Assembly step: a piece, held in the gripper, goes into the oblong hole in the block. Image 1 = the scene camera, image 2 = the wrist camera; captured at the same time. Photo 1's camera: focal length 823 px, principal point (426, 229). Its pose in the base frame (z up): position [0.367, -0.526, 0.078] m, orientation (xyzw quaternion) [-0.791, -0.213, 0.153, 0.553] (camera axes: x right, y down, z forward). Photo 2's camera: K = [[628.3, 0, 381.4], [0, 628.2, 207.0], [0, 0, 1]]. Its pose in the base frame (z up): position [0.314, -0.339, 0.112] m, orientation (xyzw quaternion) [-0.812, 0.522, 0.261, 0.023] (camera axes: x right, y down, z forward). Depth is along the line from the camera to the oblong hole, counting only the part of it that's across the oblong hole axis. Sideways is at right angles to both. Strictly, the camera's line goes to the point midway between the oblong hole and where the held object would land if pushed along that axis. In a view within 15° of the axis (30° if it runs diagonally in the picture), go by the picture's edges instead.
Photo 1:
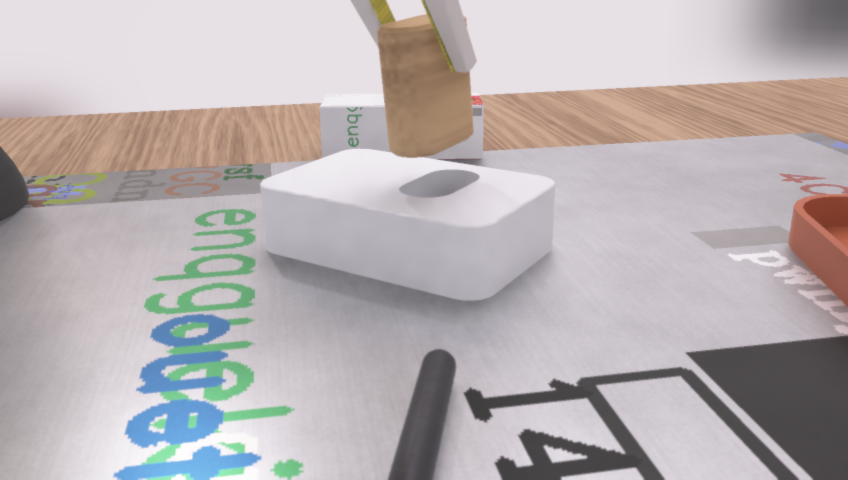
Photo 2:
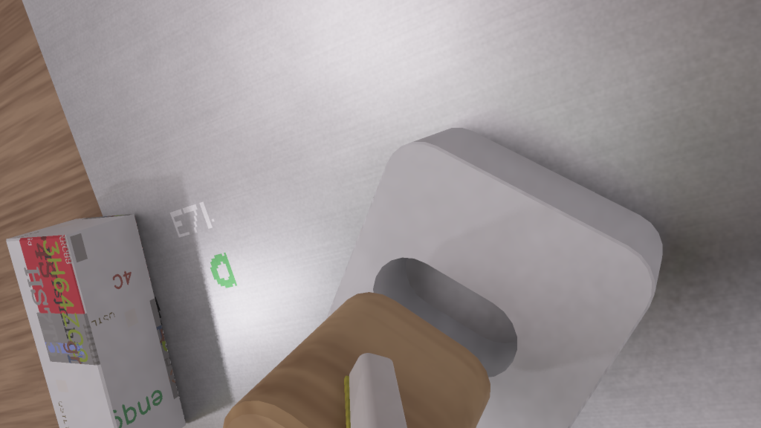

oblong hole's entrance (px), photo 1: (440, 182)
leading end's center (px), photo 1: (432, 144)
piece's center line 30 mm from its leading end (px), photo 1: (423, 41)
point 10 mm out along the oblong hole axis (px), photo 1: (440, 150)
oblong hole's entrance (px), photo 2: (441, 317)
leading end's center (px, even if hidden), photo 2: (413, 353)
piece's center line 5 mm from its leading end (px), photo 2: (402, 368)
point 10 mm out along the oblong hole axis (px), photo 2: (421, 338)
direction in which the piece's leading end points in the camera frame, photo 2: [0.42, -0.31, 0.86]
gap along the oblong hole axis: 11.5 mm
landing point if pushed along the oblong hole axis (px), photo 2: (436, 328)
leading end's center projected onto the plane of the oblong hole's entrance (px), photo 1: (432, 181)
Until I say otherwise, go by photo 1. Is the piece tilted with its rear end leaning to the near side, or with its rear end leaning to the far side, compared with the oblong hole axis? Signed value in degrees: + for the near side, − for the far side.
1
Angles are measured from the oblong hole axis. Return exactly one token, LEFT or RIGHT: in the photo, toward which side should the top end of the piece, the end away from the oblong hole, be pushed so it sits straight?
RIGHT
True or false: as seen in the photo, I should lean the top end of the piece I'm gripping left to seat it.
False
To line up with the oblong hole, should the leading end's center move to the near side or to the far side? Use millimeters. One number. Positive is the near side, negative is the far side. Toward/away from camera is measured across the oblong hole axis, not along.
1.4
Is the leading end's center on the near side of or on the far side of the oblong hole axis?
far side
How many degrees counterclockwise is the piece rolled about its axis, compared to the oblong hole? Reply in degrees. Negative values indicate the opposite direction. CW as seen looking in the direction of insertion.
-5
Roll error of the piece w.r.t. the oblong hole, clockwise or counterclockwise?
clockwise
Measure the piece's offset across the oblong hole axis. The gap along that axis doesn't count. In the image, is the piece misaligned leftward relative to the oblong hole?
Yes
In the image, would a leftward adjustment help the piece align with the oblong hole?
No
